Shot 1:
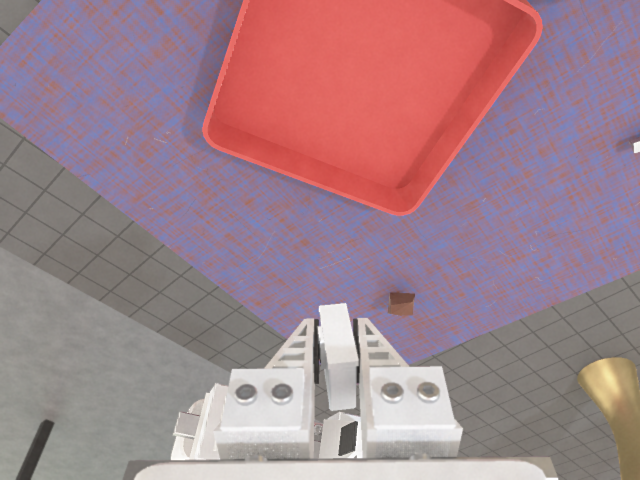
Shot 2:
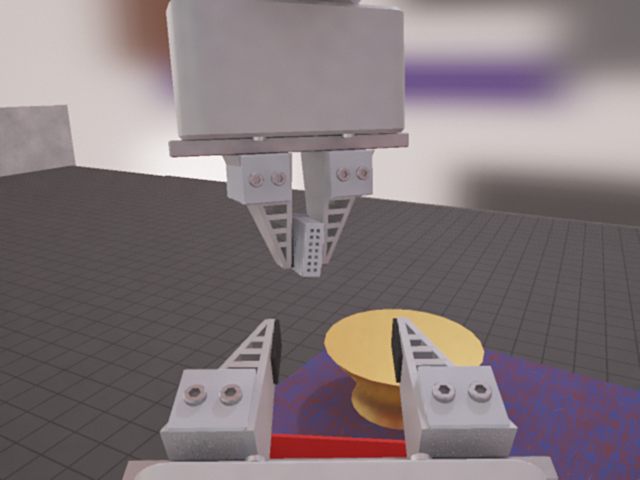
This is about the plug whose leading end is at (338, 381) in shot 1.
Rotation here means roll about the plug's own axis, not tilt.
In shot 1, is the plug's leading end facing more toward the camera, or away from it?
away
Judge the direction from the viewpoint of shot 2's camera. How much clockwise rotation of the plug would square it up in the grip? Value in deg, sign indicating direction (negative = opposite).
-7
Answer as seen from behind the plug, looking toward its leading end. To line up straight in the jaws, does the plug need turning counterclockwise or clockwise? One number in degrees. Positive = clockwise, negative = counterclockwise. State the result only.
+7
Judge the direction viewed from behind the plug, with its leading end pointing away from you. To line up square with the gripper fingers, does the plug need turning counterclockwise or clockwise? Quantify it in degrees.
7 deg clockwise
